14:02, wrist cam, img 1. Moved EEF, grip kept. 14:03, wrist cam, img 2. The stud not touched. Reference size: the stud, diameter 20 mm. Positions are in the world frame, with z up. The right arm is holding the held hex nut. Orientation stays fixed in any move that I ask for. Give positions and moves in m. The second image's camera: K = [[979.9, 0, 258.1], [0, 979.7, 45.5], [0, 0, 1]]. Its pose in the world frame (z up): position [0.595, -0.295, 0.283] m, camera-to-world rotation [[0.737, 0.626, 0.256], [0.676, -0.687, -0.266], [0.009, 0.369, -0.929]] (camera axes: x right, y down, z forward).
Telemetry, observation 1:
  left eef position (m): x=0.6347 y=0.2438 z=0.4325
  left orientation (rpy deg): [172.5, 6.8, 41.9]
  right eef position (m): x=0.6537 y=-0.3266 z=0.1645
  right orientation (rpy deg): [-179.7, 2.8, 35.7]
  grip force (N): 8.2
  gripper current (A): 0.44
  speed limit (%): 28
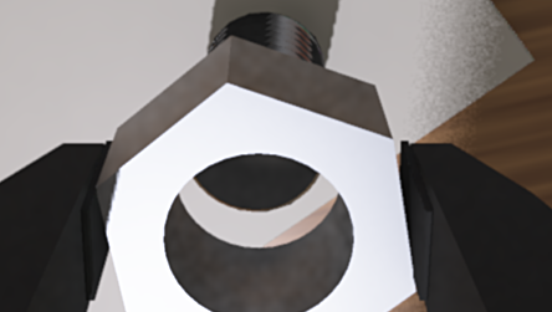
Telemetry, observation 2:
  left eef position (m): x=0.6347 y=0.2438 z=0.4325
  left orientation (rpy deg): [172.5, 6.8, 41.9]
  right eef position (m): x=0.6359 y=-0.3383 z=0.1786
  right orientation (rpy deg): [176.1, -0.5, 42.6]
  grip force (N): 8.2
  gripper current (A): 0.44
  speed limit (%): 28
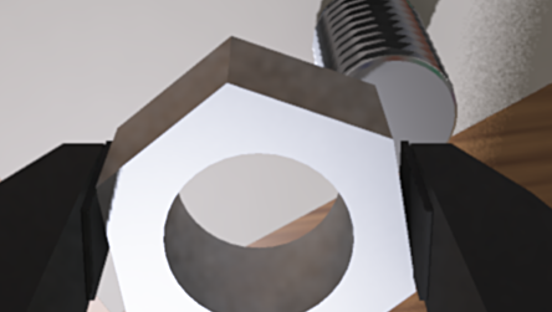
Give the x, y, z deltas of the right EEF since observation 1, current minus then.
x=-0.0178 y=-0.0117 z=0.0141
